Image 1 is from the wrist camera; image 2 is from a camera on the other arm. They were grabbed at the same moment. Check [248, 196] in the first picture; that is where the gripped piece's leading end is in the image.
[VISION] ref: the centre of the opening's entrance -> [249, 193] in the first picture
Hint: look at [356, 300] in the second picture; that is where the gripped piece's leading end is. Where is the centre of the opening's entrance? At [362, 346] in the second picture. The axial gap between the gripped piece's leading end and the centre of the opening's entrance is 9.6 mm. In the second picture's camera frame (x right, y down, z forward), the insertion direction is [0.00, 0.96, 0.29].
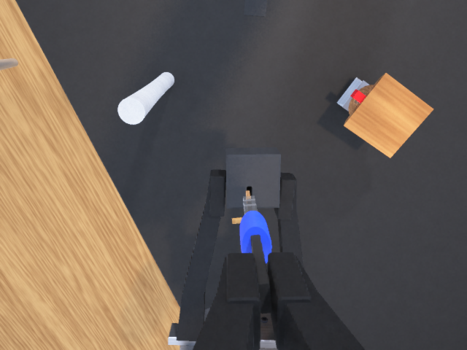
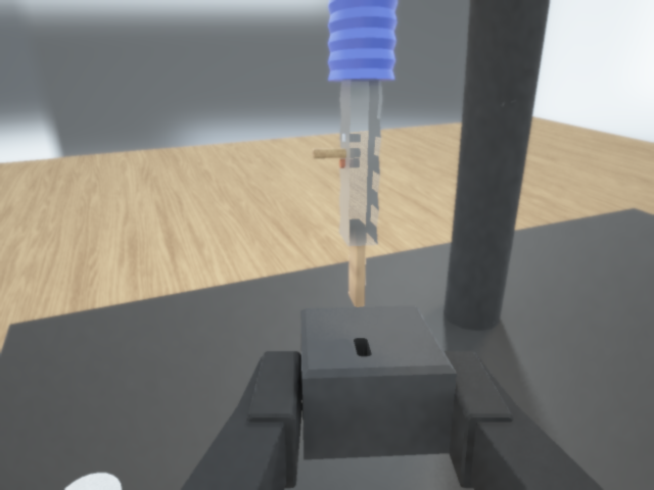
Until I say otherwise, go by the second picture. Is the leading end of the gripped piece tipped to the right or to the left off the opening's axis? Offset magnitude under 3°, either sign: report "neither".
neither

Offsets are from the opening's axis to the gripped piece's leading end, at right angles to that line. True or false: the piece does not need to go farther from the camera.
True

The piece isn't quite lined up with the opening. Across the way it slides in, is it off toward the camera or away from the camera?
away

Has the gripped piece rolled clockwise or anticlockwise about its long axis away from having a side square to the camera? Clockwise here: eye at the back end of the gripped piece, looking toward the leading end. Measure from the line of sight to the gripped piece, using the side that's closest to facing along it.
Anticlockwise

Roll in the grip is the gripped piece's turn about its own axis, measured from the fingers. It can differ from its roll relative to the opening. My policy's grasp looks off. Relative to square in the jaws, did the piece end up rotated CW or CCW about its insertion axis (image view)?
CCW

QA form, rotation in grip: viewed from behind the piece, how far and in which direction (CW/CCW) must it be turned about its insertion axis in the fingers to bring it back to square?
5° CW
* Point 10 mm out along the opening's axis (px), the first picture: [250, 199]
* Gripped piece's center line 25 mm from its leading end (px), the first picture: [251, 215]
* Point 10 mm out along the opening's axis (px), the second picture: [363, 300]
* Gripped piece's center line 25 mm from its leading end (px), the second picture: [358, 174]
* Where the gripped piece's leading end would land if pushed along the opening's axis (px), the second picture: [355, 343]
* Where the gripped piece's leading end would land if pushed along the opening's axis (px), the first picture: [247, 190]

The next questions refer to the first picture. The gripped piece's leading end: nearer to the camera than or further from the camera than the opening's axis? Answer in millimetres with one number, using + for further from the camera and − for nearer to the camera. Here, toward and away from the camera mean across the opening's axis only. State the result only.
-2
